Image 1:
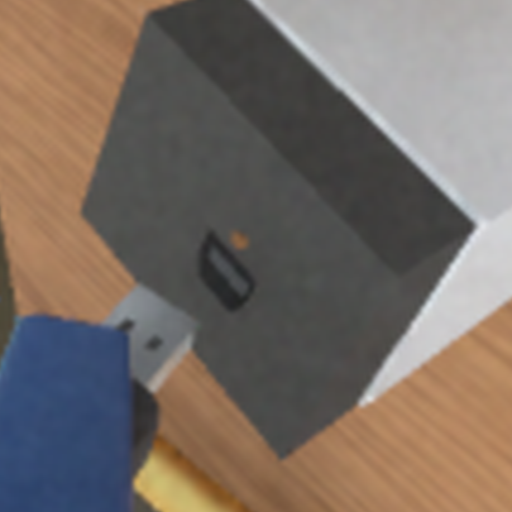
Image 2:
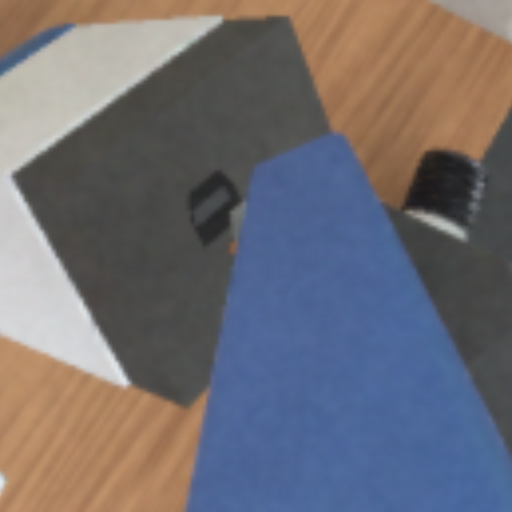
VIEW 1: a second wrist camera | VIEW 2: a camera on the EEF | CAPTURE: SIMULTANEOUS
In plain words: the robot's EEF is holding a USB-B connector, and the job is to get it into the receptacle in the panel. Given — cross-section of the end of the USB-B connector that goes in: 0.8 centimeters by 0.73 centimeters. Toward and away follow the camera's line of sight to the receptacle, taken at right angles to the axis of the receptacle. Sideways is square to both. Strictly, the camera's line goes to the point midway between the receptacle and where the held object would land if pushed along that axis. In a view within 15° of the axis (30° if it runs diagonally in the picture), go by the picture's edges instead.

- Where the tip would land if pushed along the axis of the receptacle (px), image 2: (207, 212)
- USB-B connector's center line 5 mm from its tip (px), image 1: (138, 351)
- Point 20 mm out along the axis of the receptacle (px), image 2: (323, 223)
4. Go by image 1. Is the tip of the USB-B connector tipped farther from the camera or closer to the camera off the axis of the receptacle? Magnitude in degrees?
Farther, 7°
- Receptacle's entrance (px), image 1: (223, 274)
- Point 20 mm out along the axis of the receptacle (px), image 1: (85, 352)
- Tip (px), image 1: (163, 322)
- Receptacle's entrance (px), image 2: (214, 206)
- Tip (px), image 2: (259, 220)
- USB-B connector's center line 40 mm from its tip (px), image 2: (462, 345)
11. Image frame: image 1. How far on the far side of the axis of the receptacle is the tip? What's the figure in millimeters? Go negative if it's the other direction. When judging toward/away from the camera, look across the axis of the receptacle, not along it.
-0.5
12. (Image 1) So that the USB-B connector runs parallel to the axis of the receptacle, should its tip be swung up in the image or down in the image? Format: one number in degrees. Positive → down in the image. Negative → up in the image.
16
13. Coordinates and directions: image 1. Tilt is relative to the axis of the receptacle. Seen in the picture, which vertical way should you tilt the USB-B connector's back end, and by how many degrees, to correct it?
Up, 16°
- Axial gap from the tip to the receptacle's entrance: 10.3 mm
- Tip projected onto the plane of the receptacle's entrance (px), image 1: (230, 283)
